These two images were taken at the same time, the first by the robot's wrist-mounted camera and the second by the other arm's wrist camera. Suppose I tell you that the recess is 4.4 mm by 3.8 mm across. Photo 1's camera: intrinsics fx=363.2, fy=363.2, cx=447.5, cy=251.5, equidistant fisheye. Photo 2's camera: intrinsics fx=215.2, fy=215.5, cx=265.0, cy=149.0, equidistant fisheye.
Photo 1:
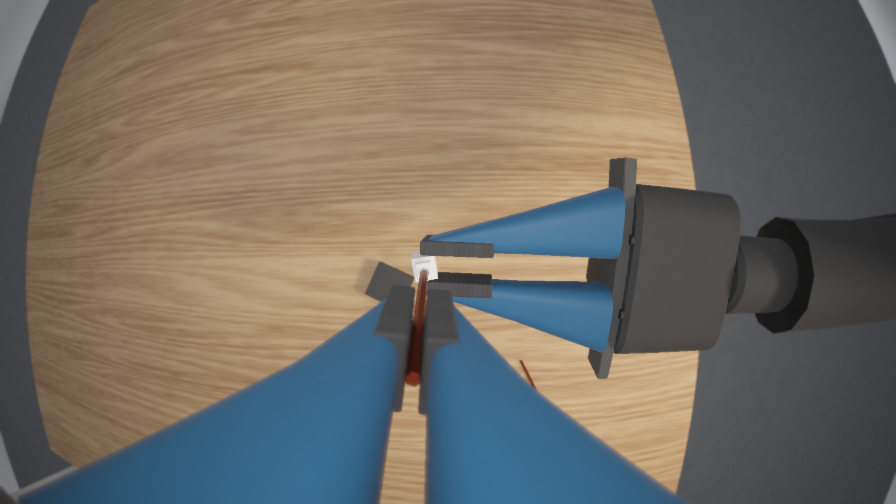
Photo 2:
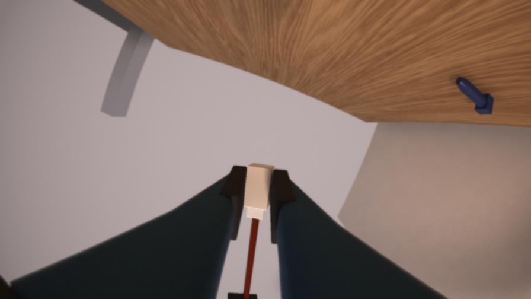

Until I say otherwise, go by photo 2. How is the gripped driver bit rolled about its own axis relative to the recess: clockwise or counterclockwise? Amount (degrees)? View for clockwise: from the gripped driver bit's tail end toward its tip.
Unclear from this view: probably between 5° clockwise and 24° counterclockwise. A closer look or another angle would help.
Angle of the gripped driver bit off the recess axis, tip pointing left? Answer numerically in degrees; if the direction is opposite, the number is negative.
0
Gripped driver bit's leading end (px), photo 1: (424, 273)
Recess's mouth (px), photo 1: (424, 272)
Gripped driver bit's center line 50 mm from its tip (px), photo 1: (419, 316)
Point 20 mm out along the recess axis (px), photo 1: (422, 285)
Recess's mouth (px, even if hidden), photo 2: (255, 215)
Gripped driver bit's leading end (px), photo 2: (255, 218)
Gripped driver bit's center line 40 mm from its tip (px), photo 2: (247, 283)
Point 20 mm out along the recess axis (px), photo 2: (251, 252)
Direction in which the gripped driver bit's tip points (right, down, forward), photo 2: [0.13, -0.99, -0.06]
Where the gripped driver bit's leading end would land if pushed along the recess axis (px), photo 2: (256, 215)
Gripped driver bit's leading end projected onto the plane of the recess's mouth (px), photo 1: (424, 272)
